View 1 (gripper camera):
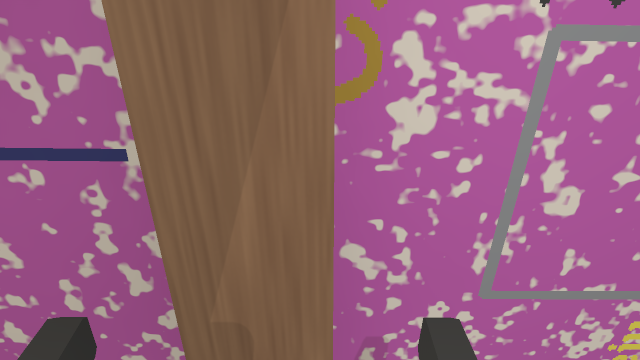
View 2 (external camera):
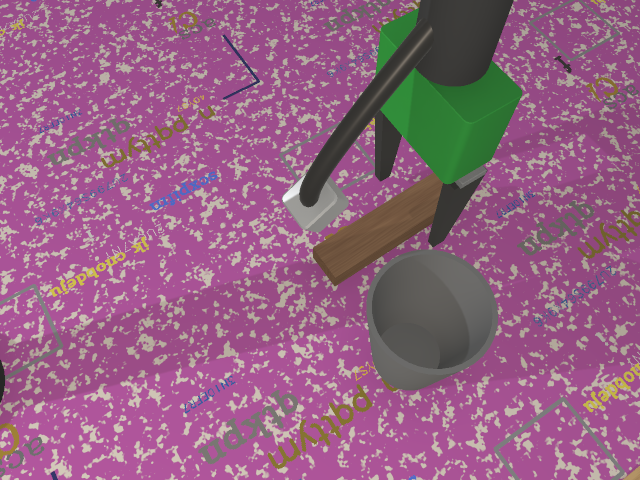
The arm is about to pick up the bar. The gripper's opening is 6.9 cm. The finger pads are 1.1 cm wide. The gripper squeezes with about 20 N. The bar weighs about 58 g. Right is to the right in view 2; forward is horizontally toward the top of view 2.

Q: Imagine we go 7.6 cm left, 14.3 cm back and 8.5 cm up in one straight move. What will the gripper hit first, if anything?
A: The cup
